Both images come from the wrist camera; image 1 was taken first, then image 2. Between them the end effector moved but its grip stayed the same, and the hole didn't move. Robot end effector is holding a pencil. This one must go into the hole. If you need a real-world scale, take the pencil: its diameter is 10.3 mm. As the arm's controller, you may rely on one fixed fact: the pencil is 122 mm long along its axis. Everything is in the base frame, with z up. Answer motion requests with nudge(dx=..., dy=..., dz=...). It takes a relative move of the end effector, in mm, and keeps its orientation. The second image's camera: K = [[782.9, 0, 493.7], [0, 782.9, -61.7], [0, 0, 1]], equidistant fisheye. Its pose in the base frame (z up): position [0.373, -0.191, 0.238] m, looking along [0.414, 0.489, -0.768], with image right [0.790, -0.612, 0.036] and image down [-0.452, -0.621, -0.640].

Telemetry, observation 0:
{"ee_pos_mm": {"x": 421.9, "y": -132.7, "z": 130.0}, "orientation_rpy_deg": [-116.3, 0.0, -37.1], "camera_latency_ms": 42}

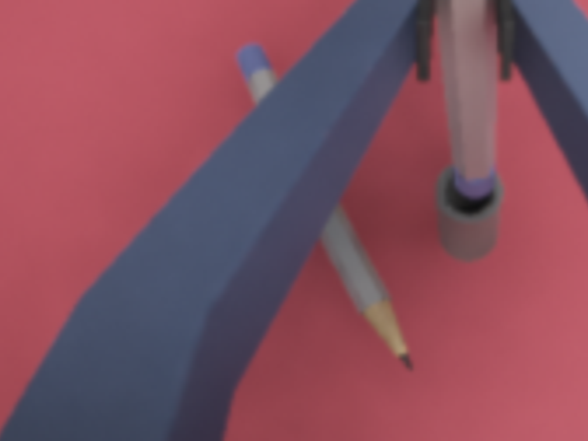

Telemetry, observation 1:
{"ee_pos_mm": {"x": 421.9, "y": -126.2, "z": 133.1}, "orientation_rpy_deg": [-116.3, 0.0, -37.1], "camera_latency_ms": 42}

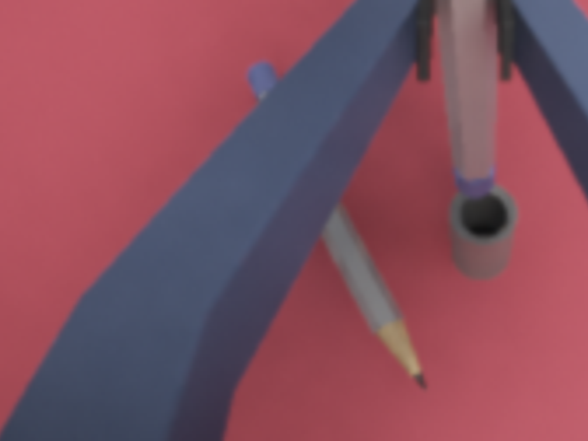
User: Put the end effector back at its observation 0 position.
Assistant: nudge(dx=0.0, dy=-6.5, dz=-3.1)
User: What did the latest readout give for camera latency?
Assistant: 42 ms
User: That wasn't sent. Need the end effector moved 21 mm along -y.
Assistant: nudge(dx=0.0, dy=-21.0, dz=0.0)
